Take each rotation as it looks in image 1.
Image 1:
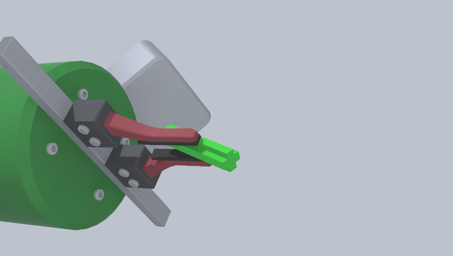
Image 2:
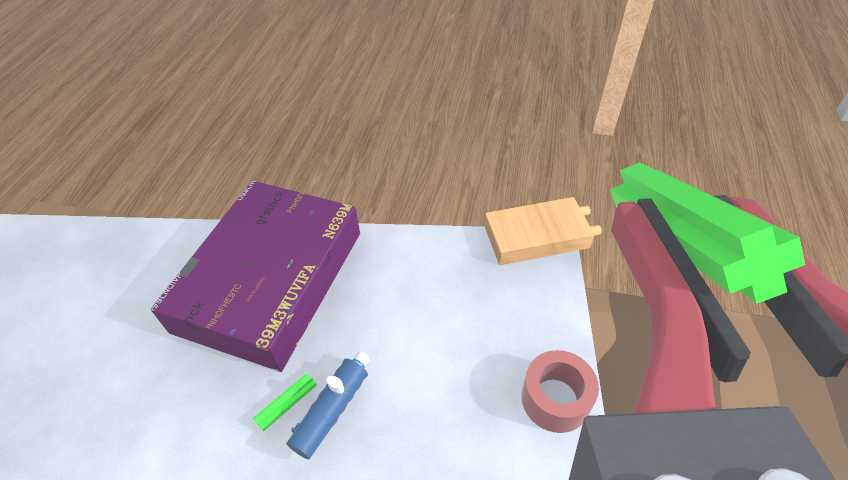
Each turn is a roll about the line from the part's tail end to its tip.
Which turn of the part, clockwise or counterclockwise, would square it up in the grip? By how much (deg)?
counterclockwise, 21.2°
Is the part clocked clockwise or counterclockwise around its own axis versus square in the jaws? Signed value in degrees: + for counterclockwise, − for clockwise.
-21.2
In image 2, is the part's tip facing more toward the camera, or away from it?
away
